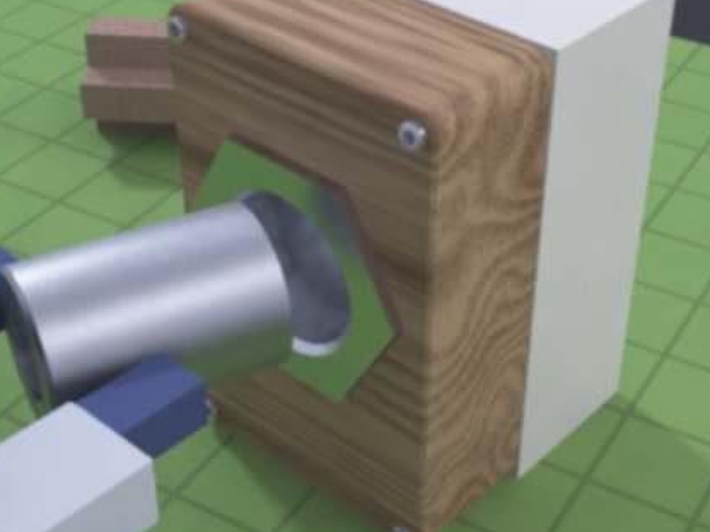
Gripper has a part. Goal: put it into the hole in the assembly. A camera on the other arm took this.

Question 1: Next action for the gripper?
Swing the part's rear end 14° toward the bottom of the picture and 14° toward the viewer, pivoting on its leading end. Move the part 1 mm toward the bottom of the picture and 20 mm away from the viewer. Then push it straight in.
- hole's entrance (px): [283, 273]
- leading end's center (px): [255, 283]
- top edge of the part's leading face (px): [228, 203]
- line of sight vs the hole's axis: 56°

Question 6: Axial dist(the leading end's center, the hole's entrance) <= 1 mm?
no
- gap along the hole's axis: 20 mm
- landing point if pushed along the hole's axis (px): [321, 243]
